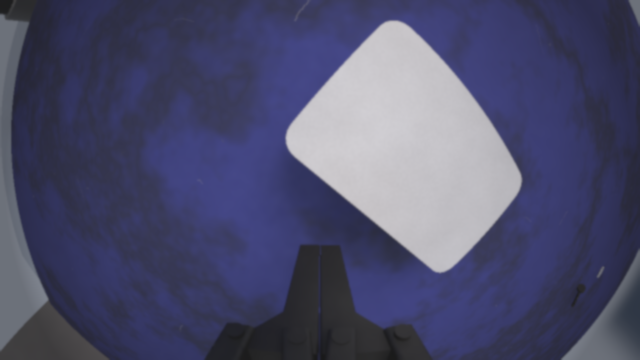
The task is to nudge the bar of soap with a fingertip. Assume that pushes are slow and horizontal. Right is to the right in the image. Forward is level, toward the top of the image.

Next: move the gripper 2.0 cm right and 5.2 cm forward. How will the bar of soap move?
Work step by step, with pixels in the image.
The push goes from [319, 261] to [378, 134].
In the image, it goes mostly up.
The center of mass is at [418, 157].
The push's line passes left of the center of mass.
Pushing up, left of the center of mass, turns it clockwise.
Answer: It slides, and turns clockwise by about 35° (seen from above).

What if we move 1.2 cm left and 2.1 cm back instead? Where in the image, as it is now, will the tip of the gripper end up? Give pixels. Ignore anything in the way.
[295, 294]

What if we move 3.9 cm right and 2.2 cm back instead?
[399, 294]

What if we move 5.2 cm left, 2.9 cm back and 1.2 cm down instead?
[226, 284]
